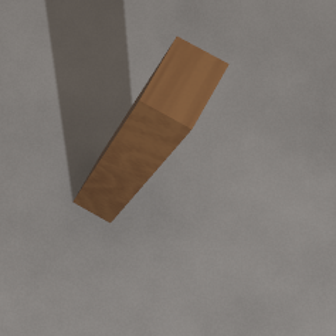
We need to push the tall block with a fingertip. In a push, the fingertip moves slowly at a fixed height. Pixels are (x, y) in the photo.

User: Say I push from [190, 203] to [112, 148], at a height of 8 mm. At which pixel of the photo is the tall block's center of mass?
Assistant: [138, 144]

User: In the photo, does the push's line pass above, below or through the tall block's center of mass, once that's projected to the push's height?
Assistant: Above it

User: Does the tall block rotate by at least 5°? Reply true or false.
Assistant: true
